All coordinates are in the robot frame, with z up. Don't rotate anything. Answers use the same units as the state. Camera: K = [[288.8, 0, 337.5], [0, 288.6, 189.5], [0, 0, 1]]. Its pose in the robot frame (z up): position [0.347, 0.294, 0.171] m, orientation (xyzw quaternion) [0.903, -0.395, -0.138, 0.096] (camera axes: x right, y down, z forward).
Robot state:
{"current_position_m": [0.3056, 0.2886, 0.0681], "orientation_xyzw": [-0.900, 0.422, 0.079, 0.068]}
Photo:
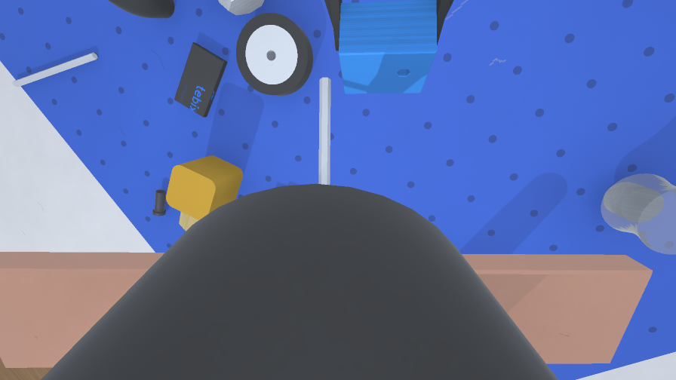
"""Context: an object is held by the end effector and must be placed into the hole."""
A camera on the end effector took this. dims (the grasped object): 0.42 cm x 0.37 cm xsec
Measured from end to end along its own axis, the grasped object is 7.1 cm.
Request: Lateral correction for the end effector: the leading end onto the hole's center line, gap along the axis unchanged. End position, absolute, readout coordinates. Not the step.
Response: [0.3255, 0.2677, 0.0683]
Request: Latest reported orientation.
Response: [-0.900, 0.422, 0.079, 0.068]
